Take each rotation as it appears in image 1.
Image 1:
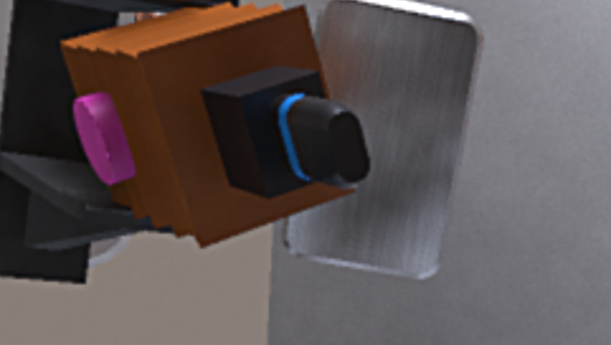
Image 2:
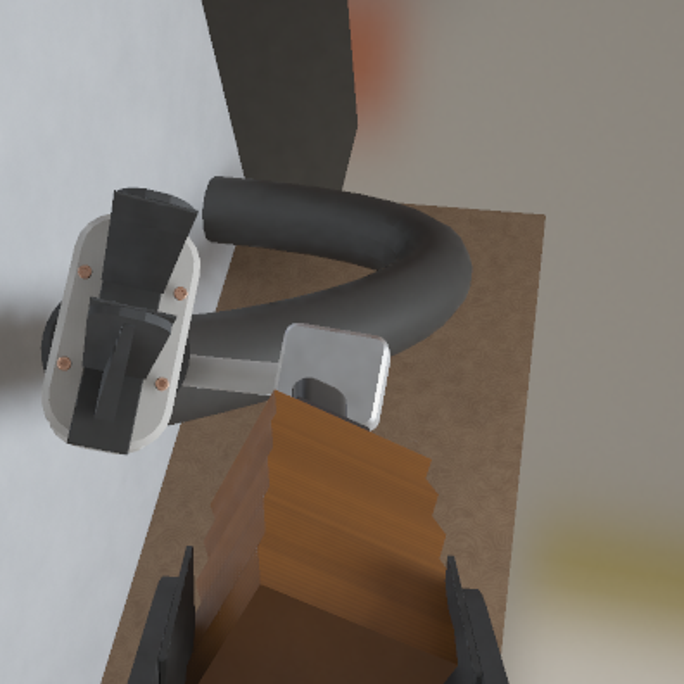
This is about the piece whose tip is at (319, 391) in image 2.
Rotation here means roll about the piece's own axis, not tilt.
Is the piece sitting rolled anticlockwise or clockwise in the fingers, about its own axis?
Anticlockwise
